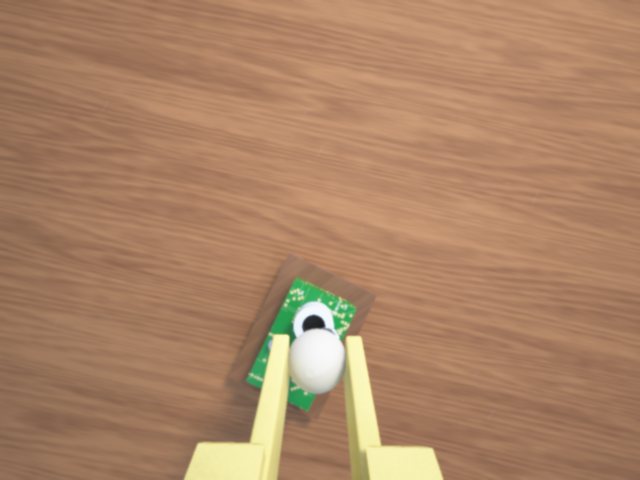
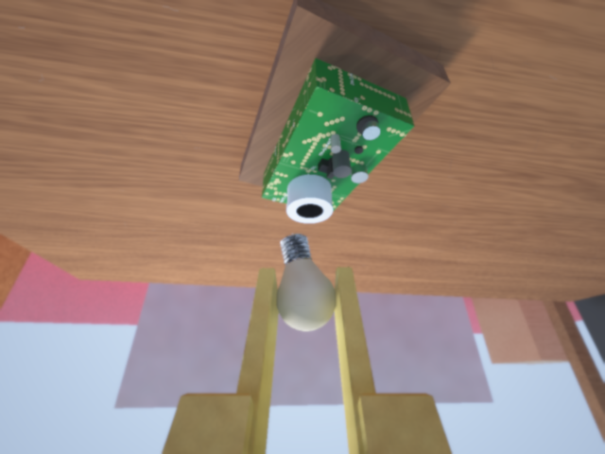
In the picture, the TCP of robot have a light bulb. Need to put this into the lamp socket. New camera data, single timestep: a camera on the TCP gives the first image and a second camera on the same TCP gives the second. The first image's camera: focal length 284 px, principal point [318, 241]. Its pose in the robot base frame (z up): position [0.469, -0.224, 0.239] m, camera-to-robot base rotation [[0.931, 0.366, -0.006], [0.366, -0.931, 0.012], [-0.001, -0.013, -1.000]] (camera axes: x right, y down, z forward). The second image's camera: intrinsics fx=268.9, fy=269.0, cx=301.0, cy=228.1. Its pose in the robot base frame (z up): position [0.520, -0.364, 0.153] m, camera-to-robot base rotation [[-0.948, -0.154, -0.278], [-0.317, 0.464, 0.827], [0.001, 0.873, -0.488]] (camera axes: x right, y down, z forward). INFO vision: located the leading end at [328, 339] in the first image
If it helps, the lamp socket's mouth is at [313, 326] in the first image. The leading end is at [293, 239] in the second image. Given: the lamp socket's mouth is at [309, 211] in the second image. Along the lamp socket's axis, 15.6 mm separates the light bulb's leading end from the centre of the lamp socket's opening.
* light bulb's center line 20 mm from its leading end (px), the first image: [319, 354]
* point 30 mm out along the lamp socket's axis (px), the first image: [312, 346]
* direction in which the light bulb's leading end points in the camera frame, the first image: [0.20, 0.02, 0.98]
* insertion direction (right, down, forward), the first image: [0.00, 0.01, 1.00]
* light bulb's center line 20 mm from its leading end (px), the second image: [302, 283]
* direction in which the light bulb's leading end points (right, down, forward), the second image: [-0.20, -0.85, 0.48]
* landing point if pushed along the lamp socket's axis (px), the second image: [294, 209]
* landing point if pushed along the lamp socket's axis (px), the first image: [327, 329]

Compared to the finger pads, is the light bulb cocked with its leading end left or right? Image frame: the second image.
left

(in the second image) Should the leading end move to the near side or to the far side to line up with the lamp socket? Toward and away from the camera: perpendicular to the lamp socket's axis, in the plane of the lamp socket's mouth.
far side

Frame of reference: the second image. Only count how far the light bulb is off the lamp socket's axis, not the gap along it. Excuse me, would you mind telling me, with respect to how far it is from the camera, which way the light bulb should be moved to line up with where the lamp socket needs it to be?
Farther from the camera

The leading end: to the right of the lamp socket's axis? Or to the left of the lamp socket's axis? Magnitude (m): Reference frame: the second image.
left, 0.007 m

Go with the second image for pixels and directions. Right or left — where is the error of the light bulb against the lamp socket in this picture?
Left

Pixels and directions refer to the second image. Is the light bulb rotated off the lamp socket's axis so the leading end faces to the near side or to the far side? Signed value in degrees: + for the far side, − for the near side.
0

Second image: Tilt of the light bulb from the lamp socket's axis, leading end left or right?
left
